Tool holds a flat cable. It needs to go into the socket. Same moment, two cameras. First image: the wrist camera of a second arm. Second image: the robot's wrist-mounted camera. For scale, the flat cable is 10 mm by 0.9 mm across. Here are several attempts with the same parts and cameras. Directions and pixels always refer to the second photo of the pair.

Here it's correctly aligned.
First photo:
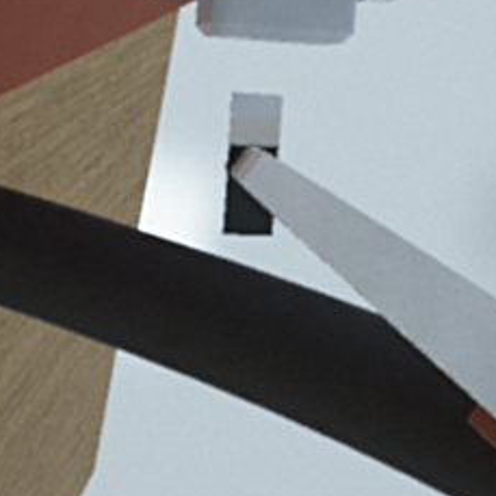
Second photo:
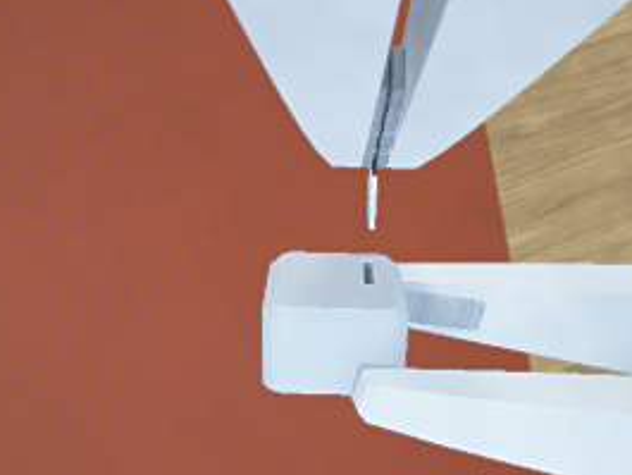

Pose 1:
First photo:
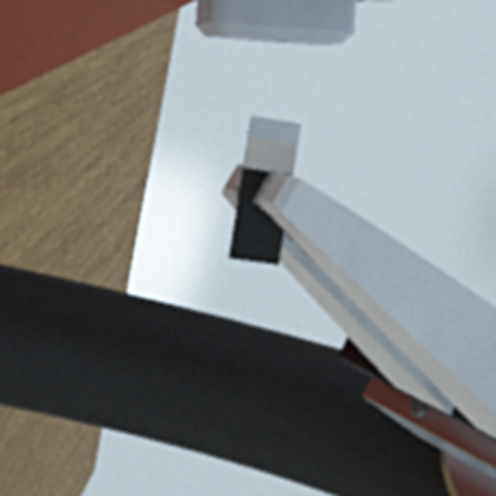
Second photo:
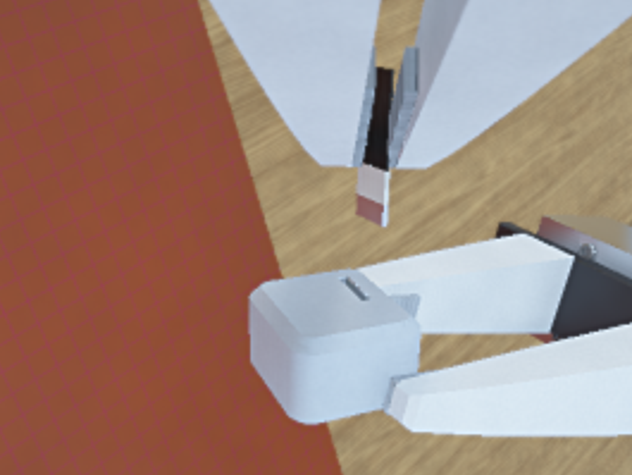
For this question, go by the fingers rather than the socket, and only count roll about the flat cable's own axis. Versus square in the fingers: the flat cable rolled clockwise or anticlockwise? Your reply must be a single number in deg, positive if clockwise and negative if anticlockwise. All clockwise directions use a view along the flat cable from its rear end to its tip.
-27

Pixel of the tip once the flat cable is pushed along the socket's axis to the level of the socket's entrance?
(366, 295)

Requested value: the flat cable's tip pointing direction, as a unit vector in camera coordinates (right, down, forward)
[-0.03, 0.96, 0.27]

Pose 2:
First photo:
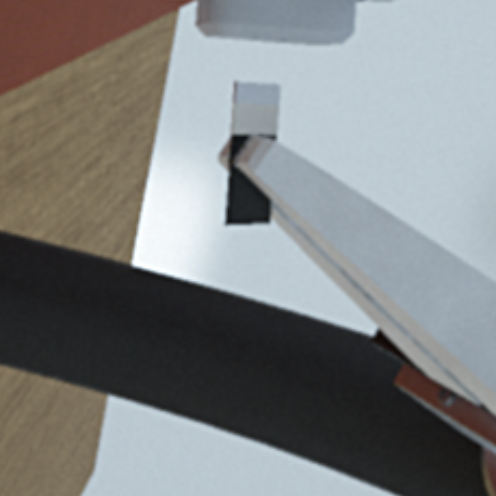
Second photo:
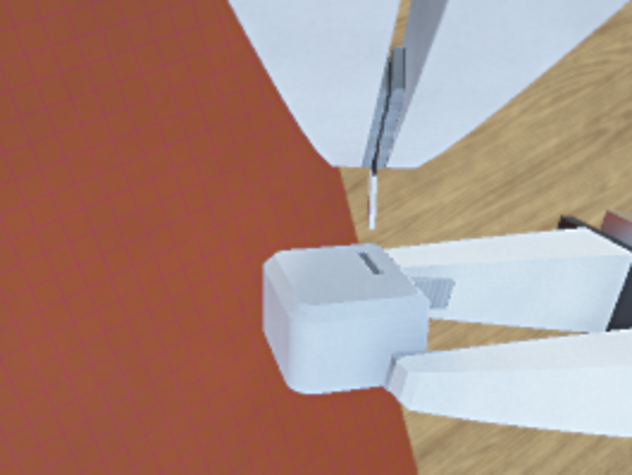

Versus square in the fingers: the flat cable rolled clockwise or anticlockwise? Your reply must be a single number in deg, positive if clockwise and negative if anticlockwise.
0

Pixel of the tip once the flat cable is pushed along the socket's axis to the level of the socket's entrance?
(368, 261)

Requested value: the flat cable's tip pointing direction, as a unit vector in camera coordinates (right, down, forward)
[-0.02, 0.92, 0.38]

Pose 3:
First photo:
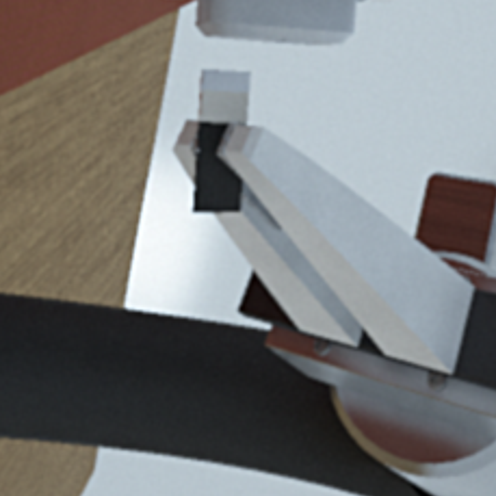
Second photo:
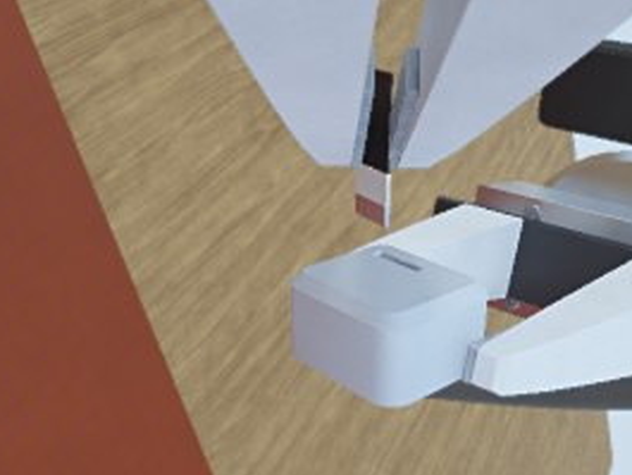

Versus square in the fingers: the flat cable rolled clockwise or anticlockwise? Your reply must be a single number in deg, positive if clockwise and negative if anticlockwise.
-31

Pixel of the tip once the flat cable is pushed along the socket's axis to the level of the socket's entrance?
(370, 252)

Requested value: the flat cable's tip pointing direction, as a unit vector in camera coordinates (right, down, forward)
[0.00, 0.93, 0.36]

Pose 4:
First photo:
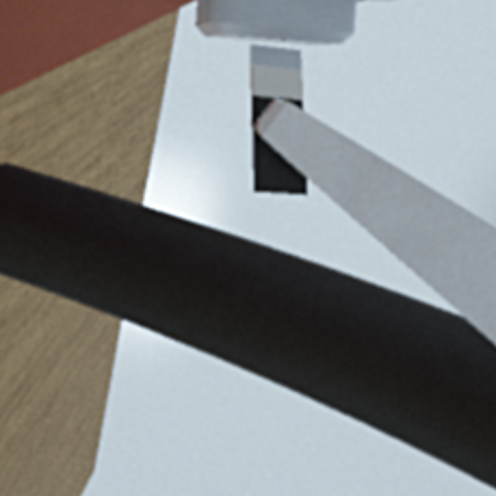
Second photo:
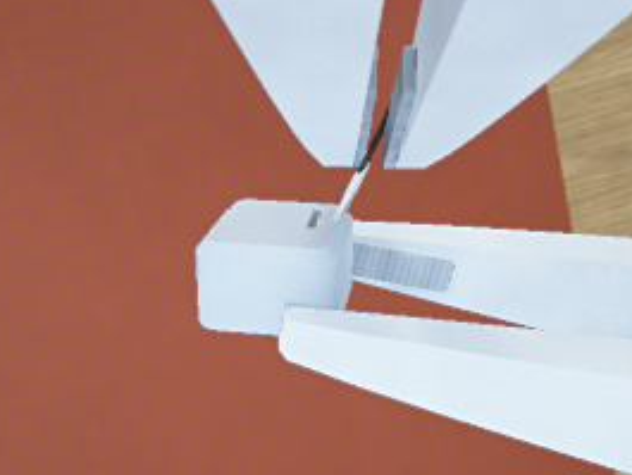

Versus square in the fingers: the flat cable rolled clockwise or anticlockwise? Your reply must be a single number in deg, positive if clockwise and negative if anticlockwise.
14

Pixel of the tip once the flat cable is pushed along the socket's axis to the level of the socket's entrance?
(340, 222)

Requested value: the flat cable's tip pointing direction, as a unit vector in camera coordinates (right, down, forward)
[-0.40, 0.83, 0.39]
